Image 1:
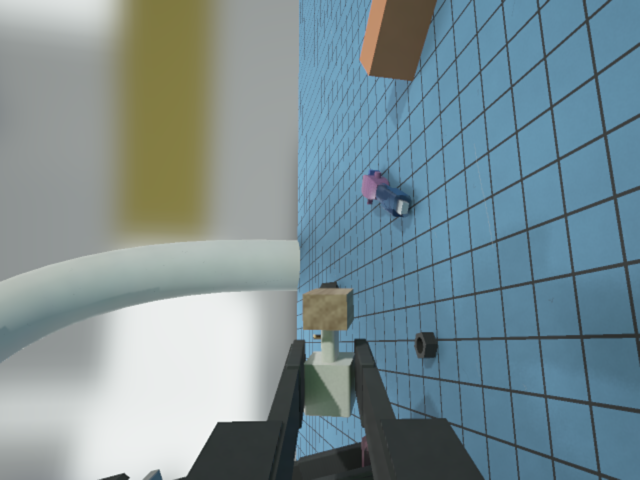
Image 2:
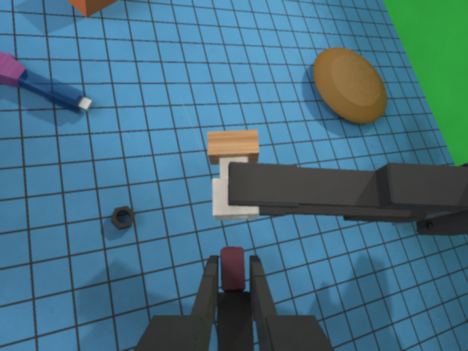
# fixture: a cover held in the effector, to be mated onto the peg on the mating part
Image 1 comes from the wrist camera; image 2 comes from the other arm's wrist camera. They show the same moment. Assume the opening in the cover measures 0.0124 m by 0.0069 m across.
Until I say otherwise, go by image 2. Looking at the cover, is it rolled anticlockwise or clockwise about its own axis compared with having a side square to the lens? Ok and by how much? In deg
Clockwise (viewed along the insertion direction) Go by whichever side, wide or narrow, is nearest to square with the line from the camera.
1 degree clockwise

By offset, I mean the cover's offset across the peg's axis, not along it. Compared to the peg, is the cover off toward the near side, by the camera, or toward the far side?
Toward the near side, 14.6 mm.

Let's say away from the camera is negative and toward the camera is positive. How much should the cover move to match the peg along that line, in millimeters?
-14.6 mm

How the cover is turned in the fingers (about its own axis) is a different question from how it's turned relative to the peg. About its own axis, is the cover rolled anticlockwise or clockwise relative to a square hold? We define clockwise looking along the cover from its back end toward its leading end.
clockwise

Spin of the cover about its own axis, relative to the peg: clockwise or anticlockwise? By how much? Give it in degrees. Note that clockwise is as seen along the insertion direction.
9 degrees clockwise

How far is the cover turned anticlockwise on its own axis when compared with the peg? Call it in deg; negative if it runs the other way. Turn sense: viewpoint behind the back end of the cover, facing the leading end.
-9
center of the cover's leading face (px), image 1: (331, 406)
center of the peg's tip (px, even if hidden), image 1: (370, 439)
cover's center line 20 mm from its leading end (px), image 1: (330, 353)
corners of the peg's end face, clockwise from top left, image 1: (365, 435), (374, 435), (376, 444), (367, 444)
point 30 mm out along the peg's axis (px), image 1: (369, 360)
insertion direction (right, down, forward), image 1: [0.02, 1.00, -0.03]
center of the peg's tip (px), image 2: (231, 246)
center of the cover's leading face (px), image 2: (236, 217)
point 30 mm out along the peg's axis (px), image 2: (229, 191)
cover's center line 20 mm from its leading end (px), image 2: (234, 179)
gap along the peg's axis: 13.2 mm
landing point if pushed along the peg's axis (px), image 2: (237, 244)
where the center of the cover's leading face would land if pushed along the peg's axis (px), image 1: (332, 441)

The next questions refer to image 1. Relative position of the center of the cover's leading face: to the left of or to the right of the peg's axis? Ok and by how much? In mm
14.8 mm left
